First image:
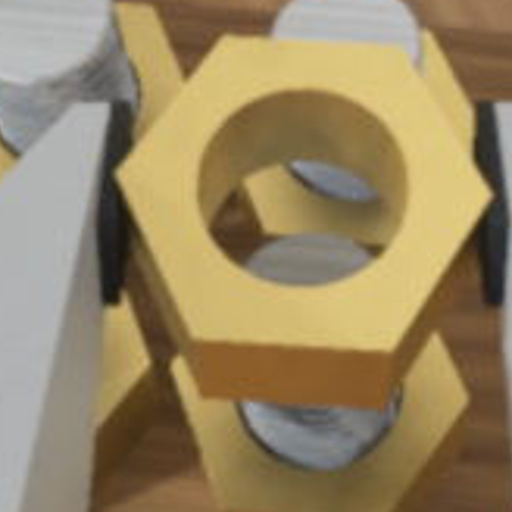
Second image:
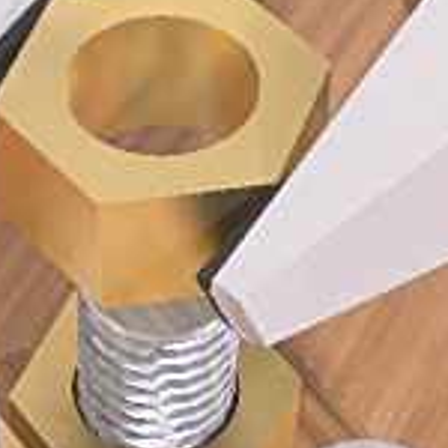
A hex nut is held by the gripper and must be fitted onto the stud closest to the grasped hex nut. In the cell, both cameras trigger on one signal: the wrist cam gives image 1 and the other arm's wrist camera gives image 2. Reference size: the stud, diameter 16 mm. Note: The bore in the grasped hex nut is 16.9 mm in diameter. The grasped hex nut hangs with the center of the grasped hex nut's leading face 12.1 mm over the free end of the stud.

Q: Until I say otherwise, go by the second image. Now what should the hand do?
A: Tilt the hex nut's top 2.2° to the near side, pivoting on its leading end. Then push it straight on.
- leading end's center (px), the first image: [302, 253]
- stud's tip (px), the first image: [309, 311]
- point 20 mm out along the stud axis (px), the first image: [297, 217]
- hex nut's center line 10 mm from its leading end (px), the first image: [302, 203]
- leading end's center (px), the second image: [162, 192]
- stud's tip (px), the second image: [161, 274]
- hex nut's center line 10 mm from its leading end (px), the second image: [161, 113]
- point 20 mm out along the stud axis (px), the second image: [167, 132]
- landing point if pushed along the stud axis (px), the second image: [158, 275]
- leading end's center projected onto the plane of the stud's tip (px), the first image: [309, 308]
